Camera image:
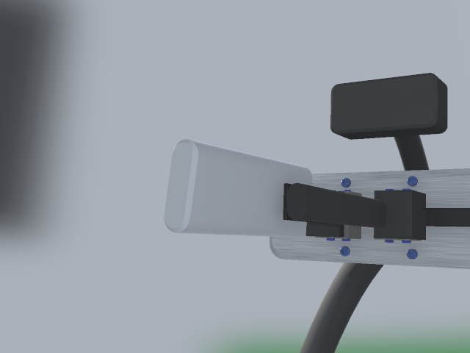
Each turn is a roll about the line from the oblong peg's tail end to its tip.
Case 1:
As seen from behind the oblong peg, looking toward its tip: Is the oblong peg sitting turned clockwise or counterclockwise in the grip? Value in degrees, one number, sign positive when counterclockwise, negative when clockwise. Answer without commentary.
+7
